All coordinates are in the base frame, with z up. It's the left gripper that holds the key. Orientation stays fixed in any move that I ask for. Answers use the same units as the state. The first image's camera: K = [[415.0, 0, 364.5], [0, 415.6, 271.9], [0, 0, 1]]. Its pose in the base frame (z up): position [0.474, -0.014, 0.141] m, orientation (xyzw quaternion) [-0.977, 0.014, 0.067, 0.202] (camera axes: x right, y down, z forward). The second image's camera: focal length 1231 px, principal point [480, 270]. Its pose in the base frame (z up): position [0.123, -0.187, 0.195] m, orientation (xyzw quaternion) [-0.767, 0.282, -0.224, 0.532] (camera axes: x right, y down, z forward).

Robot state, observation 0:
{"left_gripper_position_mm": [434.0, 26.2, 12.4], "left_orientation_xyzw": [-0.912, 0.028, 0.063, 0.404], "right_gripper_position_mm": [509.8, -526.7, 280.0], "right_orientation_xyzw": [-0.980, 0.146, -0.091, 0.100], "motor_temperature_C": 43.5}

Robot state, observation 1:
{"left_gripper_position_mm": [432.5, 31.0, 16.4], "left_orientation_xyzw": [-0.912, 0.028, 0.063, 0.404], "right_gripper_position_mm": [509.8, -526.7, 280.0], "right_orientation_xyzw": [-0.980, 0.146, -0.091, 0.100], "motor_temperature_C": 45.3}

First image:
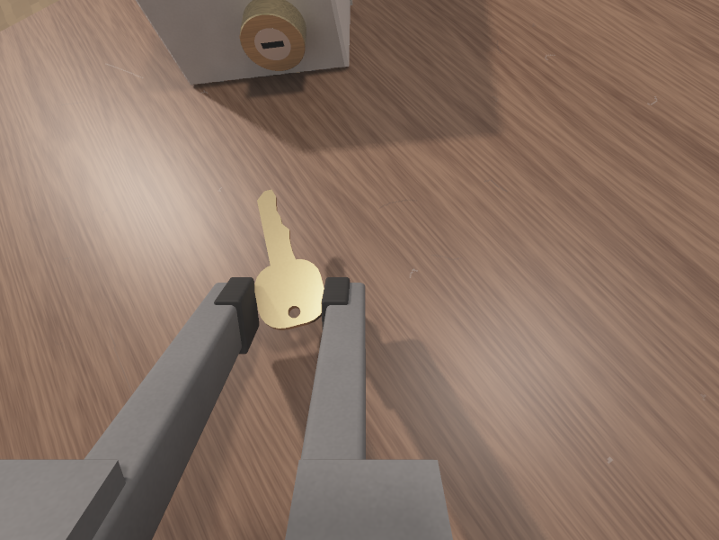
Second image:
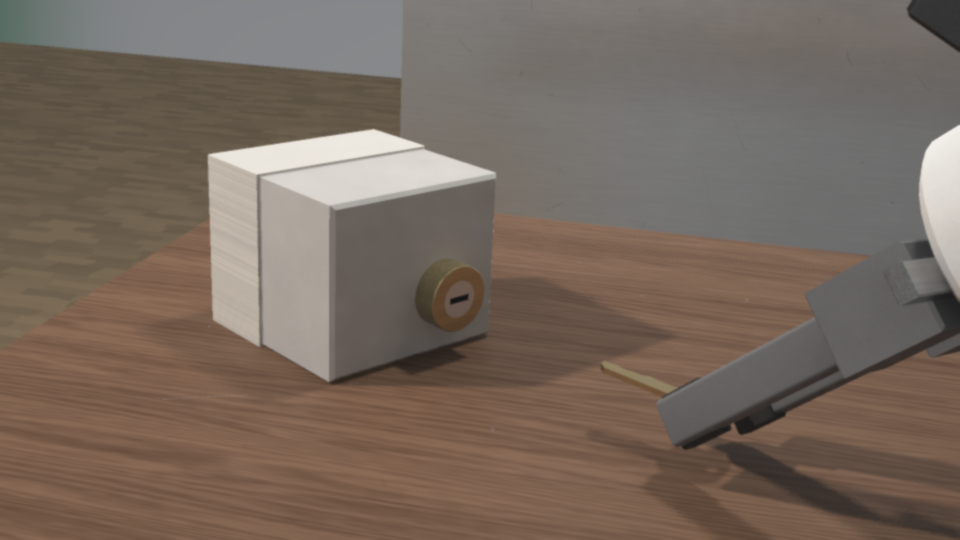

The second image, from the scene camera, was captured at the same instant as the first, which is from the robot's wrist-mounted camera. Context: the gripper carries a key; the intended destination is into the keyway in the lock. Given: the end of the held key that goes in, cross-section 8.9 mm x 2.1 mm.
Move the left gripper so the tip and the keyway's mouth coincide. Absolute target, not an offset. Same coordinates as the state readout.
[428.6, 102.1, 19.4]
